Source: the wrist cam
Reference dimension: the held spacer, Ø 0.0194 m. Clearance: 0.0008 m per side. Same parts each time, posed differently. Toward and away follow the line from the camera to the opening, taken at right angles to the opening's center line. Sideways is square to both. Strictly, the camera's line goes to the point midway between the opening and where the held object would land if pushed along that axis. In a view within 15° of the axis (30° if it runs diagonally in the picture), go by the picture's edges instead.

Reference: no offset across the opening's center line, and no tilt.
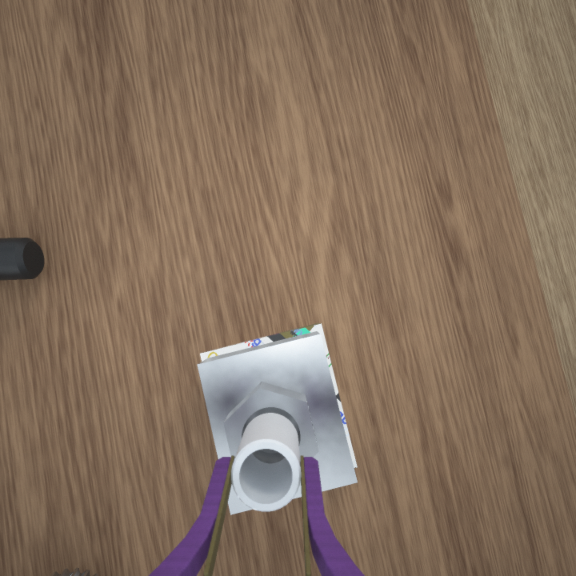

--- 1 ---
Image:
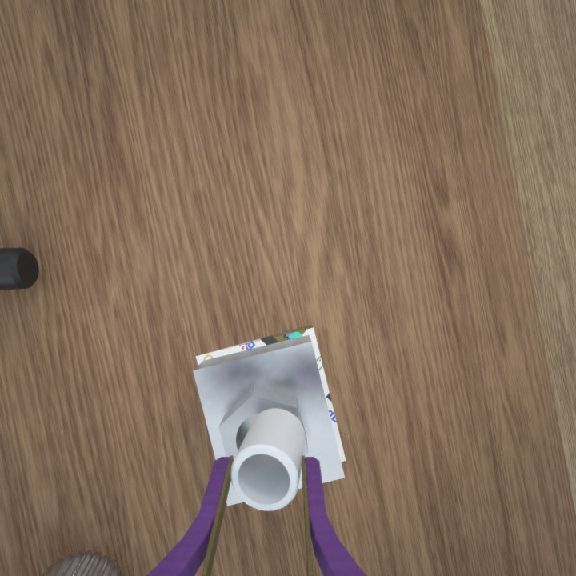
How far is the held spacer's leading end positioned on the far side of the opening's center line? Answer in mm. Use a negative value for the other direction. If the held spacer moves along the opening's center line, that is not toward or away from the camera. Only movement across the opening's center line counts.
-7.7
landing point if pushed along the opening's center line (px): (278, 421)
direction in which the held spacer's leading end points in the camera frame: [0.14, -0.08, 0.99]

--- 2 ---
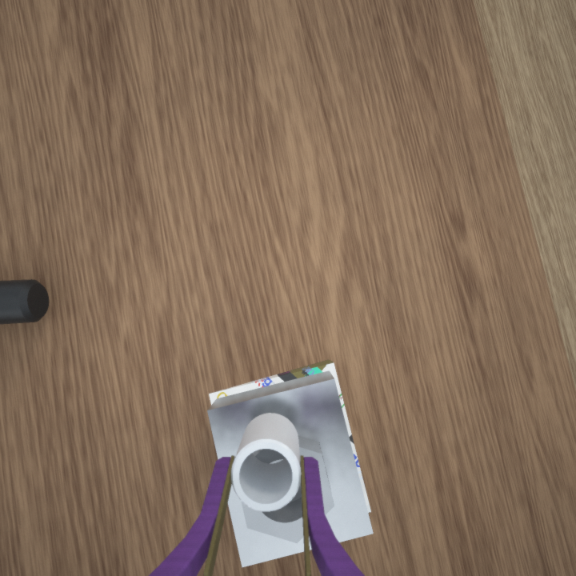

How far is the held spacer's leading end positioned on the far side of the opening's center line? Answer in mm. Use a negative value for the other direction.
-16.3
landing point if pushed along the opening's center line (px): (270, 440)
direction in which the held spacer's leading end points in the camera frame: [0.00, 0.07, 1.00]

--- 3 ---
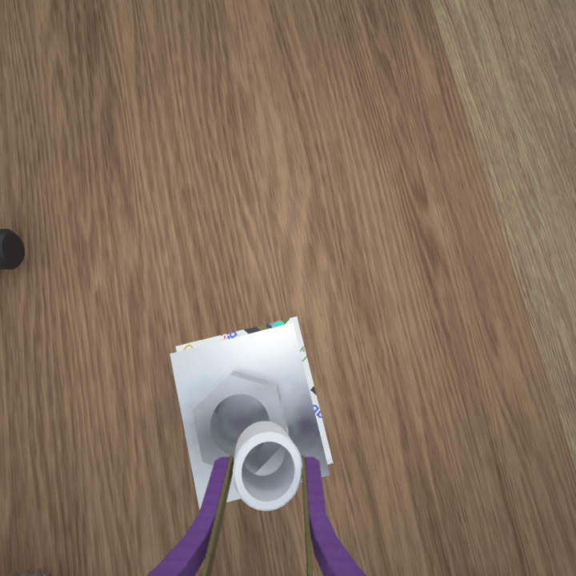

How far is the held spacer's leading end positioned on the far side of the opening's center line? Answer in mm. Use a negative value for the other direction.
4.9
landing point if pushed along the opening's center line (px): (264, 449)
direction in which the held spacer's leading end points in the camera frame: [-0.14, 0.27, 0.95]

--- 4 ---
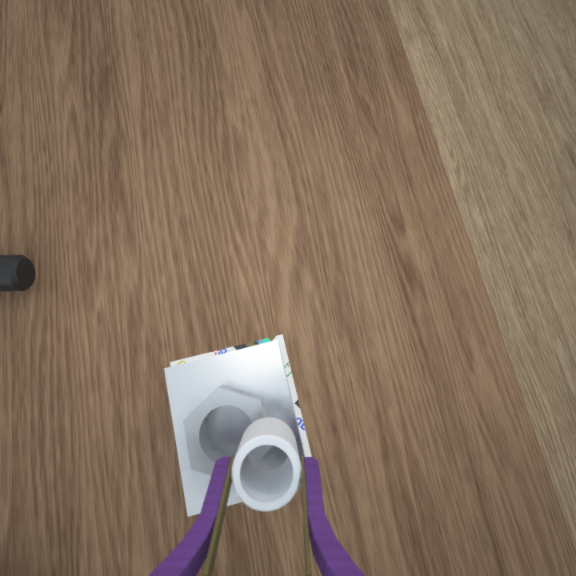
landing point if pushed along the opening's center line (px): (270, 437)
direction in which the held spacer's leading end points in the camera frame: [-0.04, 0.18, 0.98]

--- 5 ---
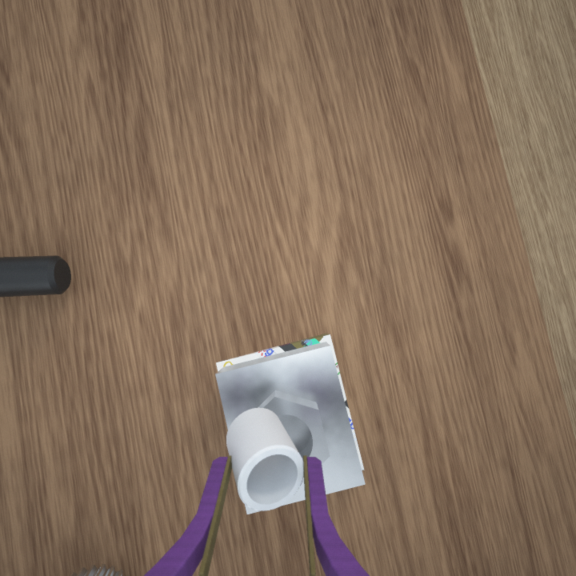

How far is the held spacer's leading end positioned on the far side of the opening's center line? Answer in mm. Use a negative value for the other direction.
-6.9
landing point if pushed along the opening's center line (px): (258, 420)
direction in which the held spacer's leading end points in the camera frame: [-0.33, -0.12, 0.94]

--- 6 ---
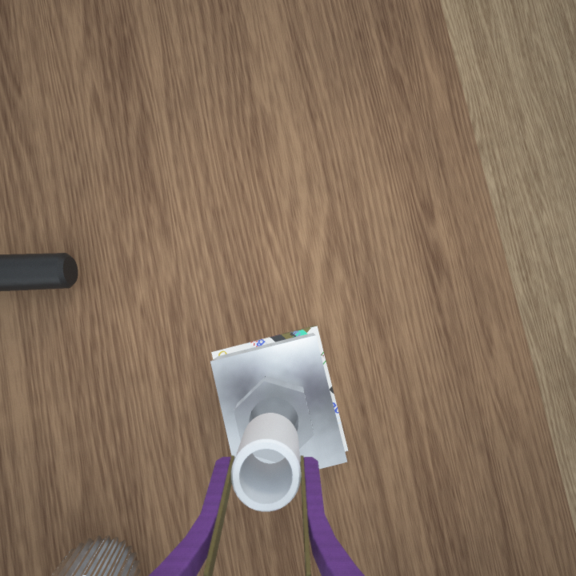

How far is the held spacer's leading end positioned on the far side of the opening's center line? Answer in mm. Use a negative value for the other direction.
-2.3
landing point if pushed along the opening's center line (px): (273, 416)
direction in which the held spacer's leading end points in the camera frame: [0.00, 0.06, 1.00]

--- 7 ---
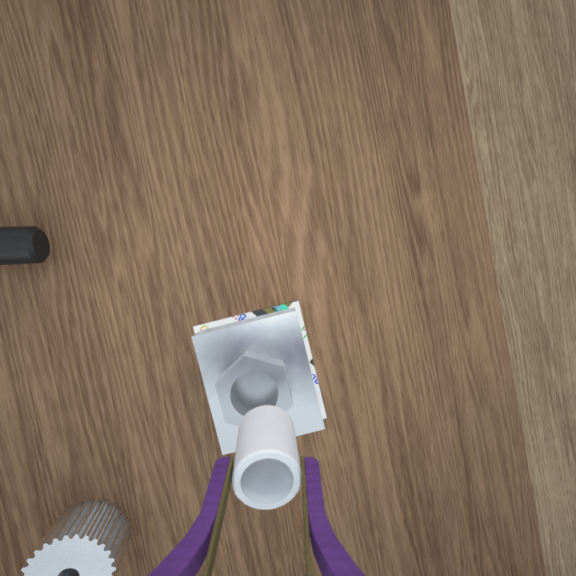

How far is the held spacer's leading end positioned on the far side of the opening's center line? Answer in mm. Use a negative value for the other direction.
0.4
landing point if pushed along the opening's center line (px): (269, 397)
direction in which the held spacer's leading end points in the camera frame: [-0.08, -0.19, 0.98]
